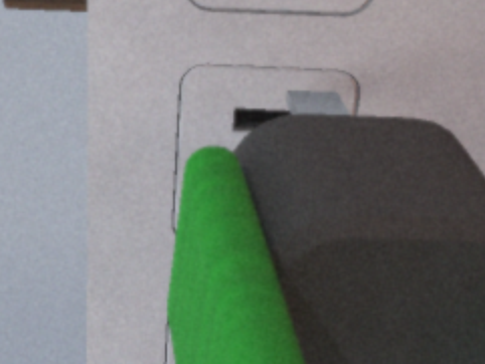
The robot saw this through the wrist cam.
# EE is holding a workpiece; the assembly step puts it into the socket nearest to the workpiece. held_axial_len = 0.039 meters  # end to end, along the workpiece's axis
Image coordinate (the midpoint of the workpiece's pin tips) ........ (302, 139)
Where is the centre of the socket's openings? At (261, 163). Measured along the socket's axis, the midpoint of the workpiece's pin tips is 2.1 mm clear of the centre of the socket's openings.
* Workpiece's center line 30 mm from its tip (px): (366, 282)
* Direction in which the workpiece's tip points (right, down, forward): [0.00, -0.49, 0.87]
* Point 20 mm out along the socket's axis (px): (268, 250)
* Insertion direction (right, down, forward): [0.14, -0.49, 0.86]
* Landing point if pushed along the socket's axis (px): (300, 131)
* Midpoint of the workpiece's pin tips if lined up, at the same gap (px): (262, 171)
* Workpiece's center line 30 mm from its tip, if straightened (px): (324, 281)
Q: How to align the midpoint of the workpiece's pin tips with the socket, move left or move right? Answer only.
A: Left
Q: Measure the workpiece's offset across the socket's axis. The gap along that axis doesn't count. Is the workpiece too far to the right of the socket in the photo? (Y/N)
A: Y
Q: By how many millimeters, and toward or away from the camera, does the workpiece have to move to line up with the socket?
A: 4.1 mm away from the camera.
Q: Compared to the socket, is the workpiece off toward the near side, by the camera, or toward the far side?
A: Toward the near side, 4.1 mm.
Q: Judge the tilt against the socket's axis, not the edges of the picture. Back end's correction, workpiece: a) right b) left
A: b
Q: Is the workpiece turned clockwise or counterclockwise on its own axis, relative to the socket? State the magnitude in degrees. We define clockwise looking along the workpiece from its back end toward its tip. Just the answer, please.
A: Clockwise, 3.4 deg
